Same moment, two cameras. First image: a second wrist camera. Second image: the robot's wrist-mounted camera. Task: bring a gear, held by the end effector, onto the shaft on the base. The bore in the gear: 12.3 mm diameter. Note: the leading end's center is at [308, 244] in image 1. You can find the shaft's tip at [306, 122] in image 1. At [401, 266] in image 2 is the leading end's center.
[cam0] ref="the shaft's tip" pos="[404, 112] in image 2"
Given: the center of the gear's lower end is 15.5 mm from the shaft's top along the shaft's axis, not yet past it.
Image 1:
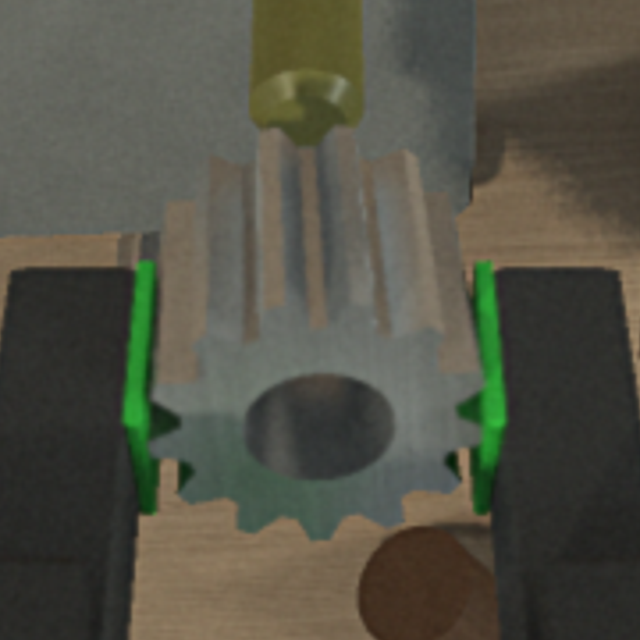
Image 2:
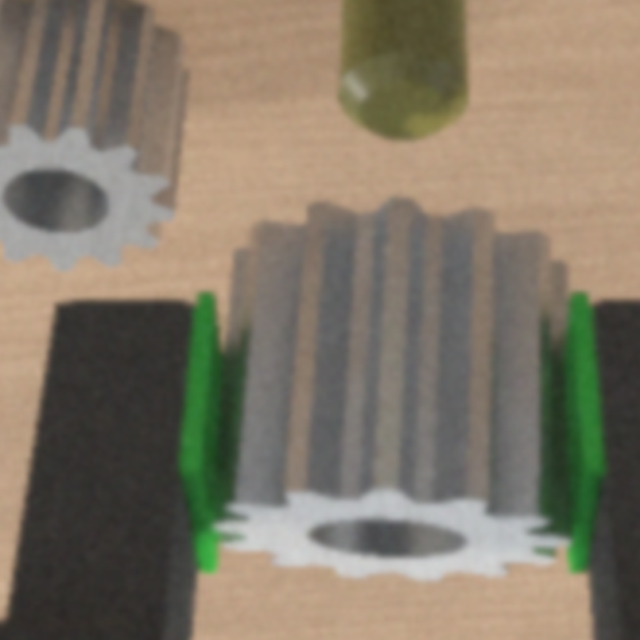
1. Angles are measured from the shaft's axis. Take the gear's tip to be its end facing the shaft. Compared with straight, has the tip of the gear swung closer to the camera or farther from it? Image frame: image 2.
closer
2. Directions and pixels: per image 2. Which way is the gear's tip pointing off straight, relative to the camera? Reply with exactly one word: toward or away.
toward
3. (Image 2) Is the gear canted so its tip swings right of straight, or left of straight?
Right
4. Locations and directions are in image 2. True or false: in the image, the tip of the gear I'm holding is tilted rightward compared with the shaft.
True
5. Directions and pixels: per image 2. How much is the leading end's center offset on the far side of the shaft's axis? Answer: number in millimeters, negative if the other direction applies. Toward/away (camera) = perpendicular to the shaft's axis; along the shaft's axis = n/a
1.2
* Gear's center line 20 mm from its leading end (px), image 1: [318, 408]
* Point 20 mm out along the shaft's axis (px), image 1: [305, 293]
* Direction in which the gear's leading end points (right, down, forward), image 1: [-0.05, -0.57, 0.82]
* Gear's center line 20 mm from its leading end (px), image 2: [389, 510]
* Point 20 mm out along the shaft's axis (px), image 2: [404, 303]
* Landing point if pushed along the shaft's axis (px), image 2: [401, 121]
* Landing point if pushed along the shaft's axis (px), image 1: [308, 114]
